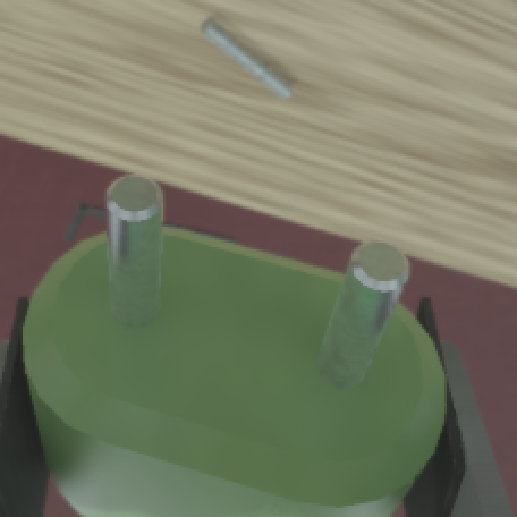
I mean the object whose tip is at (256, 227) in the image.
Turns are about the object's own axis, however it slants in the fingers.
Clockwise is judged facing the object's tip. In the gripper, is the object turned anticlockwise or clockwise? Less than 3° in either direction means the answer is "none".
clockwise

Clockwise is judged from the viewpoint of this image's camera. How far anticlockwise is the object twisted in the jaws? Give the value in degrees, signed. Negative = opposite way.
-16
